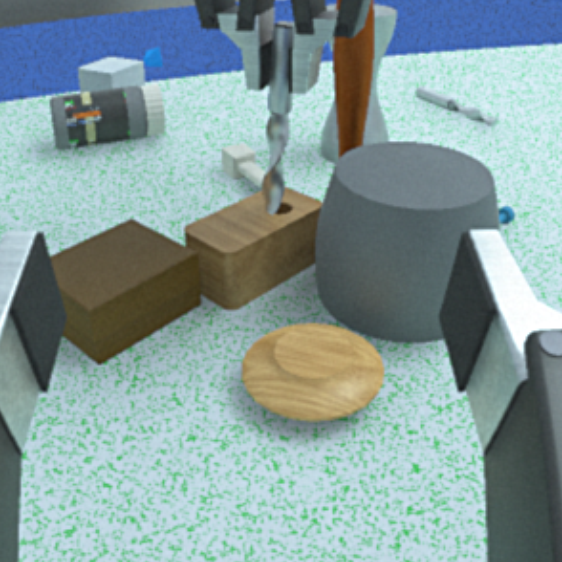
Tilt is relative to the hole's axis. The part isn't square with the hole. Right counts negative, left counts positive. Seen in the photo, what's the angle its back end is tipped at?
-4.8°
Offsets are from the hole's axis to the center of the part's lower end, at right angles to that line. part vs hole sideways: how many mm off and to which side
4 mm, left
